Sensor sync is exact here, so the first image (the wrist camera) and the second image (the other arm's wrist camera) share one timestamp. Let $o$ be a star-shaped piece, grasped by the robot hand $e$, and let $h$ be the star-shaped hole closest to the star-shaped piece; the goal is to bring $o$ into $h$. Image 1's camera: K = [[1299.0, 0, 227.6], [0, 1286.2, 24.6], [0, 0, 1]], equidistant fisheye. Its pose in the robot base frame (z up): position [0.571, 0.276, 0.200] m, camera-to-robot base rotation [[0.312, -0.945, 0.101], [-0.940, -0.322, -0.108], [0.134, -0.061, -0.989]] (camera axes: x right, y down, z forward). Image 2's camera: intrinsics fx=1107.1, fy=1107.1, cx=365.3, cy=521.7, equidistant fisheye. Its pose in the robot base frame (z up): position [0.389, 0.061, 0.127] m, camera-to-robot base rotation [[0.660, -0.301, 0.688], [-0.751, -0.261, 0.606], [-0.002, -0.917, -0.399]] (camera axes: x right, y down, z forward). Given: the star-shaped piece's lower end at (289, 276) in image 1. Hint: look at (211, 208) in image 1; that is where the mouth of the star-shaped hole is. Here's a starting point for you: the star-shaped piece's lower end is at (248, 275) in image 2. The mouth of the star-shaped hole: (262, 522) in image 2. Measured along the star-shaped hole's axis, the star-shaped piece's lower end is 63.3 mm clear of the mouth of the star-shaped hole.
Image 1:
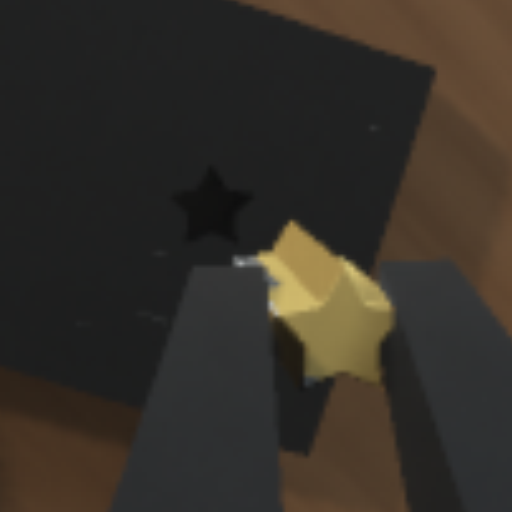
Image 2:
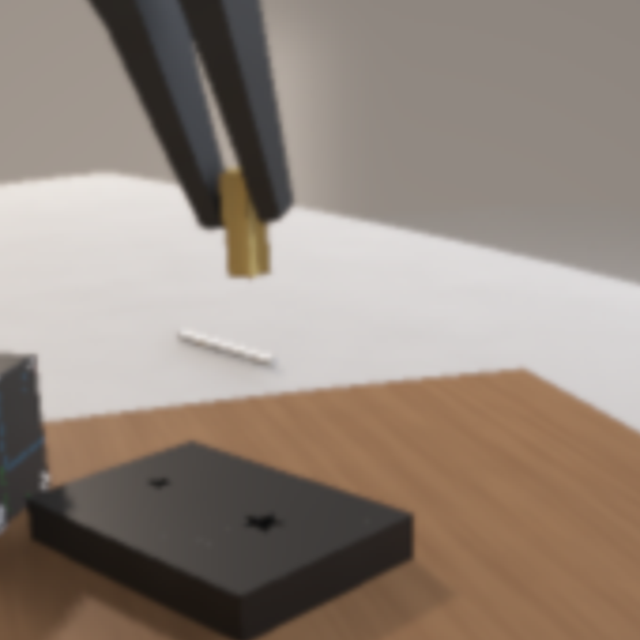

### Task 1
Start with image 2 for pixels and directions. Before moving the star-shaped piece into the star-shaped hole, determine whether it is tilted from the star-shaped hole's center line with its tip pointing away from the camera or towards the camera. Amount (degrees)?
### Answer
1.8° away
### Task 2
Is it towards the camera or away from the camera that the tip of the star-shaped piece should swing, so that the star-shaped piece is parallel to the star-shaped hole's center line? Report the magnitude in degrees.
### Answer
1.8° towards
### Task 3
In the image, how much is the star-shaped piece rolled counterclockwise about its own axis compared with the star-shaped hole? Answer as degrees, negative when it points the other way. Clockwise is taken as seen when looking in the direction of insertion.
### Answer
-0.2
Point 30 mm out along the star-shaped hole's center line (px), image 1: (242, 228)
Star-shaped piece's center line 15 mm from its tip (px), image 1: (318, 308)
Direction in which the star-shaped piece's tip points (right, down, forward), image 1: [-0.12, 0.01, 0.99]
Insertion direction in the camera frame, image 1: [-0.13, 0.06, 0.99]
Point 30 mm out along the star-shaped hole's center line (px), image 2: (257, 409)
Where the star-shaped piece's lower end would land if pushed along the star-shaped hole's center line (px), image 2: (258, 524)
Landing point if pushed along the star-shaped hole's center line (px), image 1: (208, 218)
